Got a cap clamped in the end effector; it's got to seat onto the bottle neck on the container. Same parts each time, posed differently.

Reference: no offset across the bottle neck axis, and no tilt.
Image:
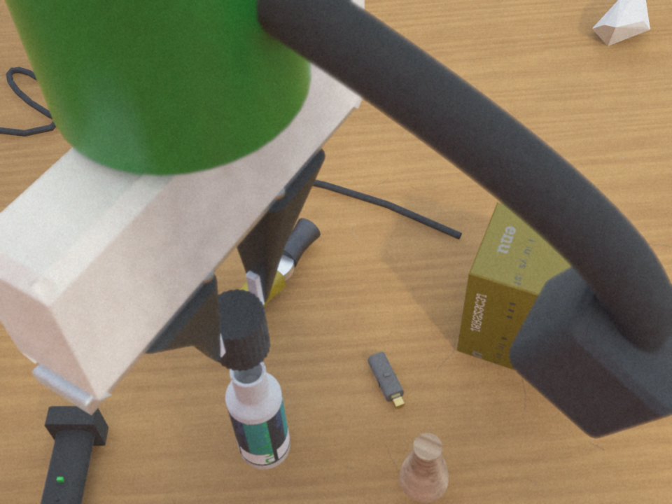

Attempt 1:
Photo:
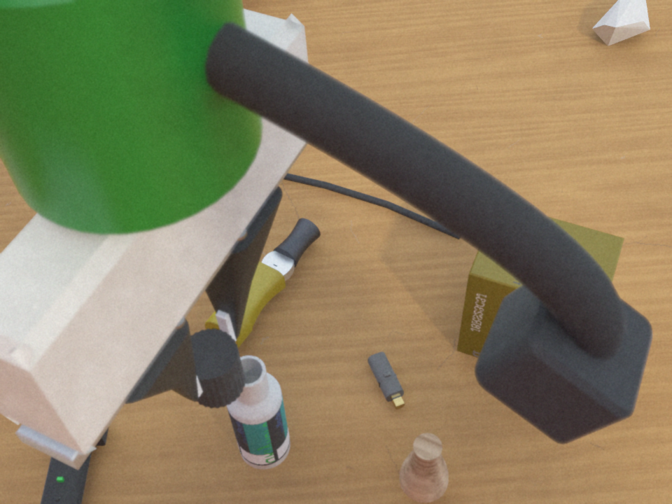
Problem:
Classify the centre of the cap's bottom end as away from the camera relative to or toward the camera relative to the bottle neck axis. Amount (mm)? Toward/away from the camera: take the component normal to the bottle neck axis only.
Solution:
Toward, 4.0 mm
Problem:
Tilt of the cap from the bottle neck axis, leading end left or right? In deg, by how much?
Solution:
0°
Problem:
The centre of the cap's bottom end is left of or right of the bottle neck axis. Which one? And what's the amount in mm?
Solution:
Left, 11.5 mm
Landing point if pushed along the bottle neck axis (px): (219, 388)
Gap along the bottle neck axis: 4.3 mm

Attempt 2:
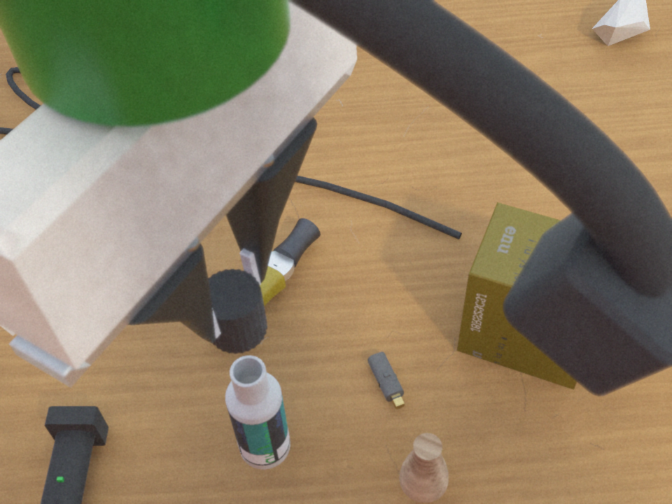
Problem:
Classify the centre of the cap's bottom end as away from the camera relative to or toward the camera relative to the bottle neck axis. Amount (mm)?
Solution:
Toward, 0.2 mm
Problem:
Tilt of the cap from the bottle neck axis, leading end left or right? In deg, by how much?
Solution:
0°
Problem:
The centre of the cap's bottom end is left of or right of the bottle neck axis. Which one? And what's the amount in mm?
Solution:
0.0 mm
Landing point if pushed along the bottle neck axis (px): (247, 371)
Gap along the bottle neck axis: 29.2 mm

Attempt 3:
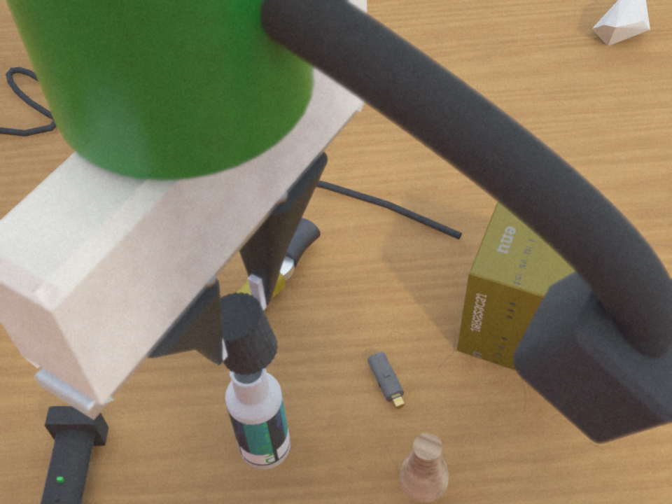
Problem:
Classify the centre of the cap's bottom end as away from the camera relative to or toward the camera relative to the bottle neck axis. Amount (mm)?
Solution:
Toward, 2.5 mm
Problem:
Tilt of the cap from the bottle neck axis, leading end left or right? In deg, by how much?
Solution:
Right, 9°
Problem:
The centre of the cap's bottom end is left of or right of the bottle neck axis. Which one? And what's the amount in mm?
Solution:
Right, 2.4 mm
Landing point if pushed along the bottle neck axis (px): (255, 375)
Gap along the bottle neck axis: 17.2 mm

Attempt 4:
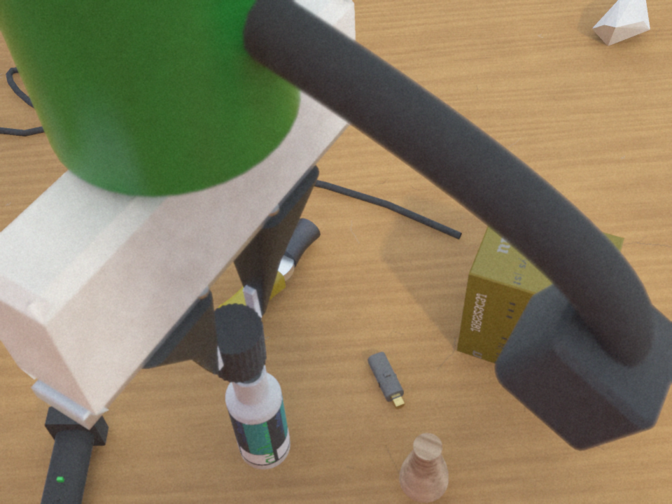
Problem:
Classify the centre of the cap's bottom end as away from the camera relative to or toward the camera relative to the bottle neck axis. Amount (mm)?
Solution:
Toward, 0.2 mm
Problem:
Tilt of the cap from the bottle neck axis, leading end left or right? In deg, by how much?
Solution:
Left, 2°
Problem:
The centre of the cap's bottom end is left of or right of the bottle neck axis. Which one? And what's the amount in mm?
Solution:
Left, 2.1 mm
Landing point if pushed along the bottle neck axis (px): (242, 372)
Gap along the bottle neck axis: 10.7 mm

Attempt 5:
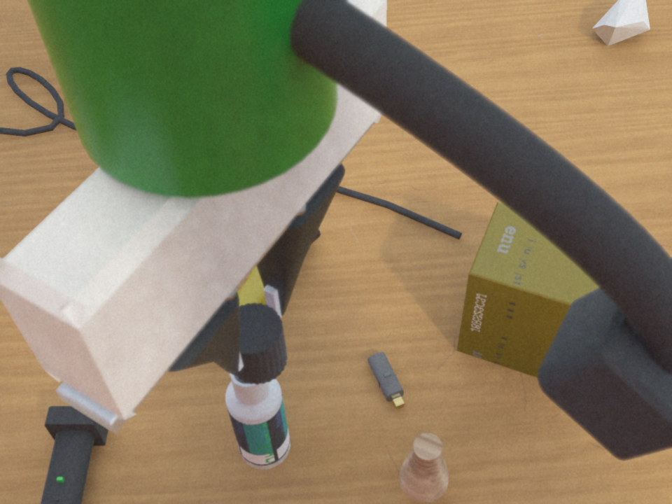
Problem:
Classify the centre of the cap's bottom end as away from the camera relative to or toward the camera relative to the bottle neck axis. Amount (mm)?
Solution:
Toward, 5.0 mm
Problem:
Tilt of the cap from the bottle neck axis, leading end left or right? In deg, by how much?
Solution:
0°
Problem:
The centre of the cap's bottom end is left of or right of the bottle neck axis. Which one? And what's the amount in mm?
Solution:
Right, 4.7 mm
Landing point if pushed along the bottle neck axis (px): (263, 379)
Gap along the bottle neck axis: 14.6 mm

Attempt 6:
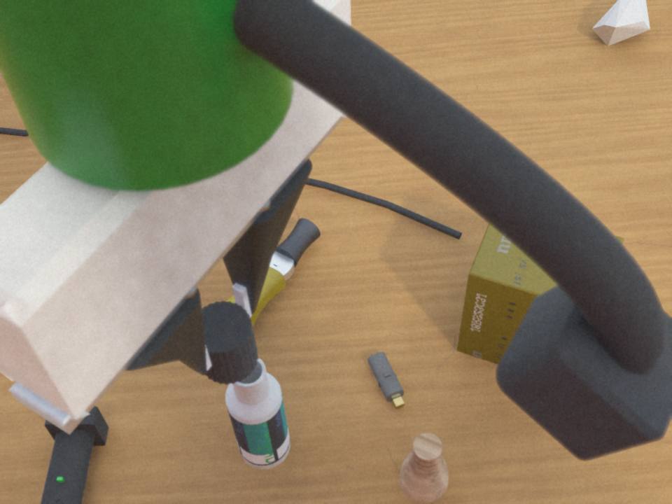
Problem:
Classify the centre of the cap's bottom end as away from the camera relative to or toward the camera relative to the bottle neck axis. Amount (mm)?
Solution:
Toward, 4.7 mm
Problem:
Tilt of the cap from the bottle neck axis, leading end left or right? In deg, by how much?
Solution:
0°
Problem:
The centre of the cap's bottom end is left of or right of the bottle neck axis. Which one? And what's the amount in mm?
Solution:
Left, 5.2 mm
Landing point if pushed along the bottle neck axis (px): (236, 385)
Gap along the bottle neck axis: 19.2 mm
